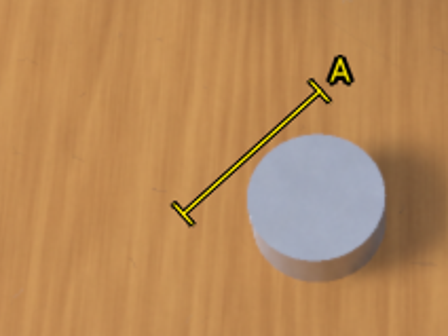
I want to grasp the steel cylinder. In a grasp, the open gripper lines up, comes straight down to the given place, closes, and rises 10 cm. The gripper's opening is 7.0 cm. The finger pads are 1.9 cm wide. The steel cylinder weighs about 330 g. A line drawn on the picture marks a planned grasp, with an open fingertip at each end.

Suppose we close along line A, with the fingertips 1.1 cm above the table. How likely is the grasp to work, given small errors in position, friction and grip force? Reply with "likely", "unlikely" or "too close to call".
unlikely
